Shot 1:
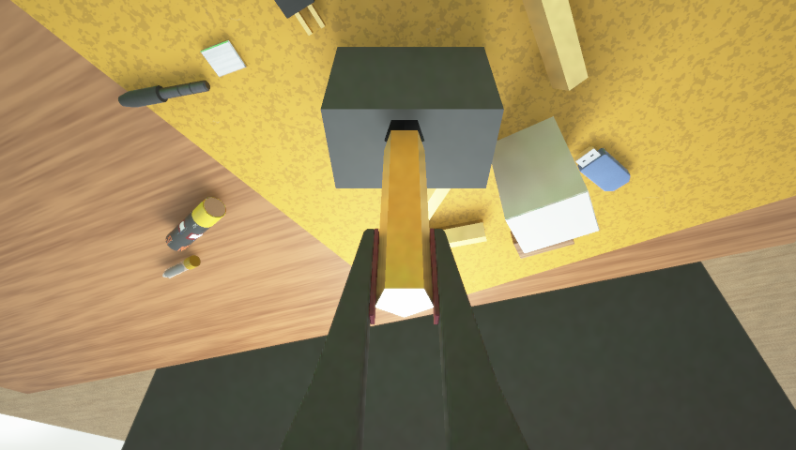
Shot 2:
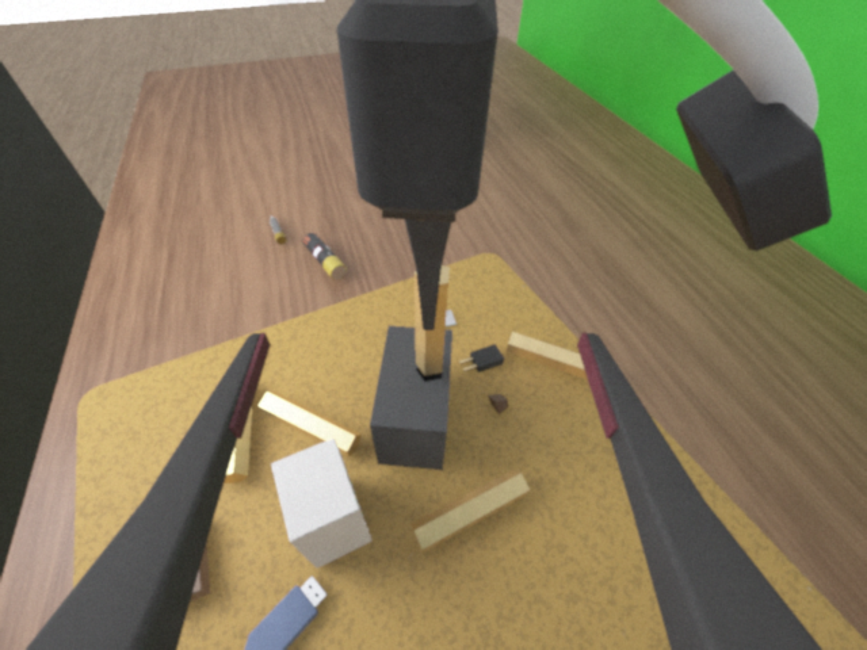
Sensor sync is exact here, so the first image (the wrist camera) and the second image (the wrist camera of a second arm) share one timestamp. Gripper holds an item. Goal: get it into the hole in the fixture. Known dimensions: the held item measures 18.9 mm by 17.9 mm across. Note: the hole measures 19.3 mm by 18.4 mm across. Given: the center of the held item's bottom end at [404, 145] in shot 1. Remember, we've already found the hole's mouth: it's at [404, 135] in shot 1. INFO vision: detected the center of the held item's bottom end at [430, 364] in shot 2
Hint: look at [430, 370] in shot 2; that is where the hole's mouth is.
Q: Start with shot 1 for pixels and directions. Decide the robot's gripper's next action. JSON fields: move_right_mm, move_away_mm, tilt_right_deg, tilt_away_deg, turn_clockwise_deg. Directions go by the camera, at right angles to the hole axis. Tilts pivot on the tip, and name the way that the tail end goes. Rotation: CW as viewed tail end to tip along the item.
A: {"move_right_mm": 0.0, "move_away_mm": 0.0, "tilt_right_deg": 0, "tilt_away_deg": 0, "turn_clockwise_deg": 0}
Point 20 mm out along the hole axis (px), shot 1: [404, 162]
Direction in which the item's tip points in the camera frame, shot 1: [0.00, -0.76, 0.65]
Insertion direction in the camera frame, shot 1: [0.00, -0.76, 0.65]
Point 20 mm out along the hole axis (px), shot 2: [430, 352]
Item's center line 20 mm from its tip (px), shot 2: [431, 345]
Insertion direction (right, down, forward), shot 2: [-0.01, 0.63, 0.77]
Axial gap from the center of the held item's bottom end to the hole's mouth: 8 mm
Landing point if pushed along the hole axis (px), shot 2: [430, 370]
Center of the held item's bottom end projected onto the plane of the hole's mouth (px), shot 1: [404, 135]
